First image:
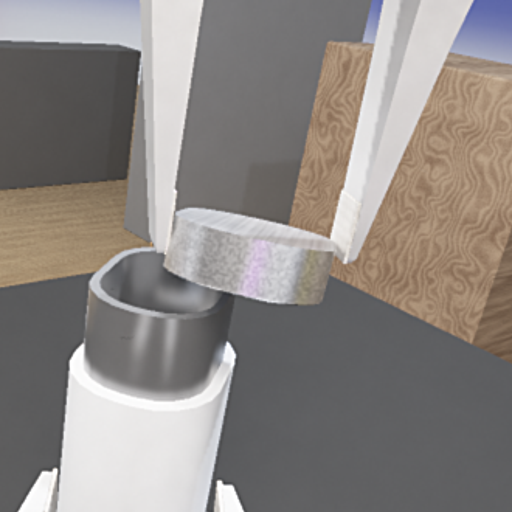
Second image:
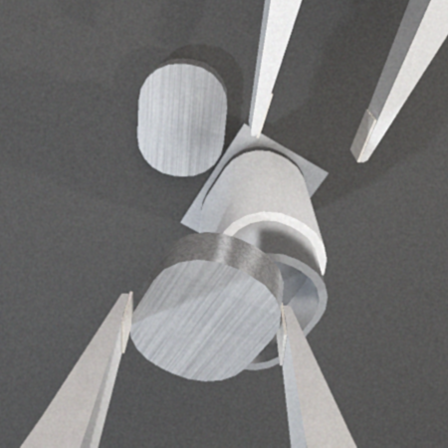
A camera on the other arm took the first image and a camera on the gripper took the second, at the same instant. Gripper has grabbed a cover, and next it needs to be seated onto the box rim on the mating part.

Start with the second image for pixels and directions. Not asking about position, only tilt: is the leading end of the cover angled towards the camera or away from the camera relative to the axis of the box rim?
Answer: Towards
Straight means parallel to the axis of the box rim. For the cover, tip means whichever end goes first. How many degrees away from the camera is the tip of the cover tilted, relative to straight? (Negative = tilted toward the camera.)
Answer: -10°
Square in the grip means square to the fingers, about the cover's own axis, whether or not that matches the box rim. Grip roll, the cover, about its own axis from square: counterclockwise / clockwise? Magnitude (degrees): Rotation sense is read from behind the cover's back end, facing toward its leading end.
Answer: 23° clockwise
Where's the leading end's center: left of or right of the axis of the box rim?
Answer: Left
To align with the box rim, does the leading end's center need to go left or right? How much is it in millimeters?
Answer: 17 mm right
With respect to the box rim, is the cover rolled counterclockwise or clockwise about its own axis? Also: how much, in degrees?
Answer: 3° counterclockwise
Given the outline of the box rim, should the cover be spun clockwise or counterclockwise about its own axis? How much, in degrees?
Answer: 3° clockwise
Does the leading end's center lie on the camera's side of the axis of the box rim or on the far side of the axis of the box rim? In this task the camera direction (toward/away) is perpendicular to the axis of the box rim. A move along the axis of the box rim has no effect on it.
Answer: Camera's side
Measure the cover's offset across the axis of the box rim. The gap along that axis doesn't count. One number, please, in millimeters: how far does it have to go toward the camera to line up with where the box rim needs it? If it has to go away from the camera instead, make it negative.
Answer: -12 mm
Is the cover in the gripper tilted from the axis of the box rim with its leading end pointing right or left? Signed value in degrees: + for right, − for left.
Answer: +8
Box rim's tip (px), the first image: (166, 279)
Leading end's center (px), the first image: (244, 277)
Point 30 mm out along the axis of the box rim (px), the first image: (182, 169)
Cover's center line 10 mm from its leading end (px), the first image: (254, 239)
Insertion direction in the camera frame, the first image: [-0.11, 0.89, 0.44]
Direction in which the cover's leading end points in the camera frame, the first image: [-0.20, 0.95, 0.25]
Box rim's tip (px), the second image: (260, 314)
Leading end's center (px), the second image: (209, 295)
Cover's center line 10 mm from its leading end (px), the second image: (203, 318)
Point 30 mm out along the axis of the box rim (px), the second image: (265, 376)
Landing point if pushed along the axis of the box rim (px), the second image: (209, 285)
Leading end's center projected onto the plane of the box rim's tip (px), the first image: (240, 298)
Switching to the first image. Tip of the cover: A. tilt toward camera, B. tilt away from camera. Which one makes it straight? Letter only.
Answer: B
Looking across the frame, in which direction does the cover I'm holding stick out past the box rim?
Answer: To the right.
